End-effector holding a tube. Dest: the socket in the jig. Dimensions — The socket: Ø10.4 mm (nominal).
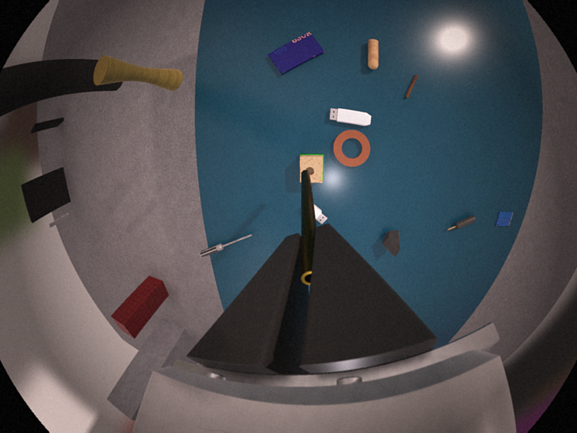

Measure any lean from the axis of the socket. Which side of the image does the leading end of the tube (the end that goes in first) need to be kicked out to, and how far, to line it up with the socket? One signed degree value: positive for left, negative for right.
-6°
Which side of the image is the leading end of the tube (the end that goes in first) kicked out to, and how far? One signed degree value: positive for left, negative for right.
6°
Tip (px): [305, 174]
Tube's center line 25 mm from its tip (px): [306, 182]
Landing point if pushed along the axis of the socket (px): [308, 167]
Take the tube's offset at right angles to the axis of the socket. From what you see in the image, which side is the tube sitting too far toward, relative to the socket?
The left
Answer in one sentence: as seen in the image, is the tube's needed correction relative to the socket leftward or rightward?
Its needed correction is rightward.
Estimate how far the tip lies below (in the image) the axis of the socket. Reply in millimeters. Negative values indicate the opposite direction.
-4.3
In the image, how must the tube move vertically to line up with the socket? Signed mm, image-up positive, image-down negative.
-4.3 mm
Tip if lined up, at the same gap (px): [307, 178]
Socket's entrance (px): [309, 171]
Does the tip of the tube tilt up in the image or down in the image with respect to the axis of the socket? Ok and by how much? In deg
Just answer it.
Up, 5 deg
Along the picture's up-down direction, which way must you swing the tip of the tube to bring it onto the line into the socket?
Downward
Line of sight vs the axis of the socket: 12 deg
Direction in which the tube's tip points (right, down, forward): [0.06, -0.49, 0.87]
